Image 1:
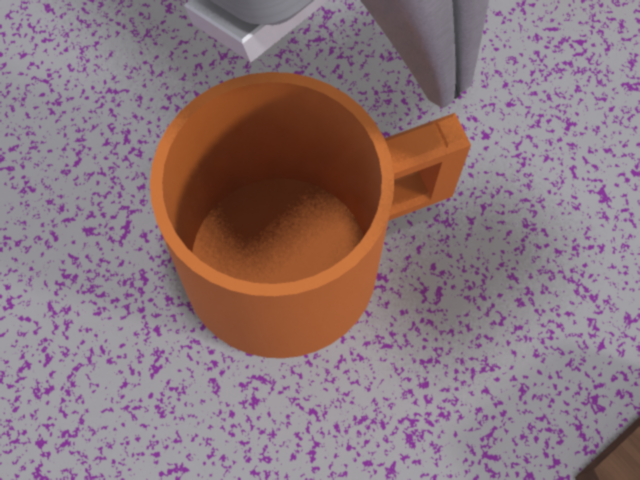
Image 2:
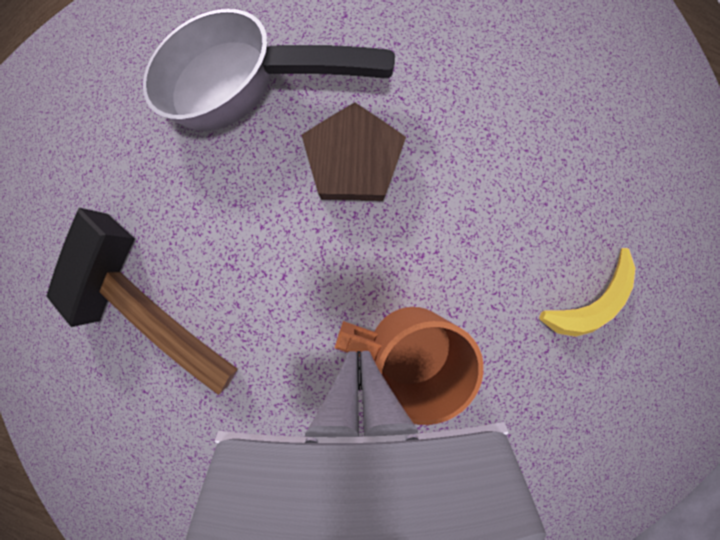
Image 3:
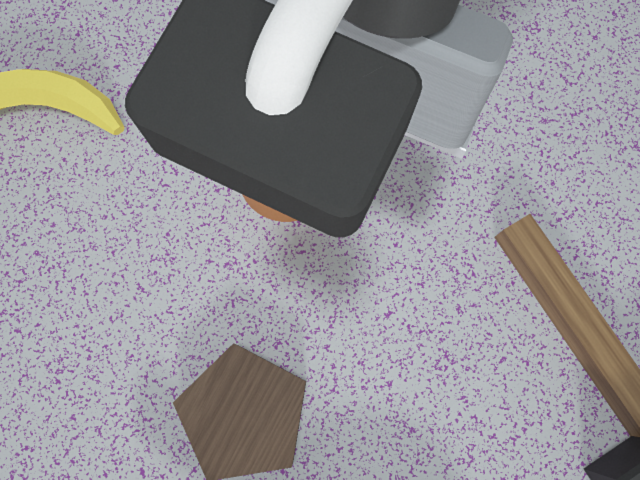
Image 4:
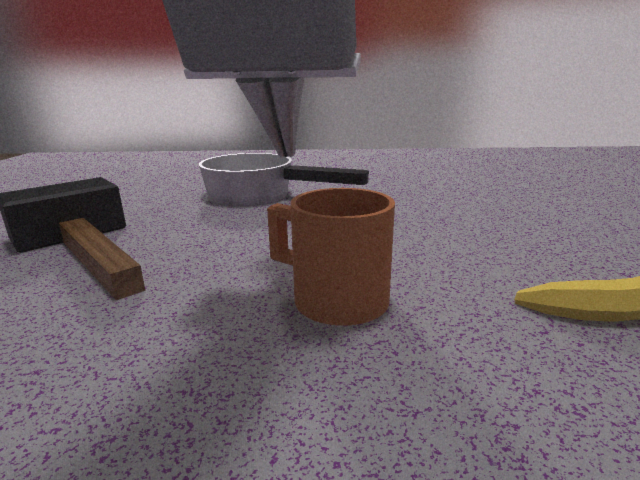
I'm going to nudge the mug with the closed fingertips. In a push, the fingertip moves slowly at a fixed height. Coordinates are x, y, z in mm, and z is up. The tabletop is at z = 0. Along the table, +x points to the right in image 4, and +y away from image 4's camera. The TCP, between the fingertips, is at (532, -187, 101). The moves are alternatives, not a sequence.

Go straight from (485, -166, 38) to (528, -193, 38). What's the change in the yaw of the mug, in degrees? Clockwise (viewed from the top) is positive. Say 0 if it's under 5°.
0

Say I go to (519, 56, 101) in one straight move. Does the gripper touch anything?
No

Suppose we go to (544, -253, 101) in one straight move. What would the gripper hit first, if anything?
Nothing

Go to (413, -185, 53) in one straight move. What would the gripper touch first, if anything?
Nothing
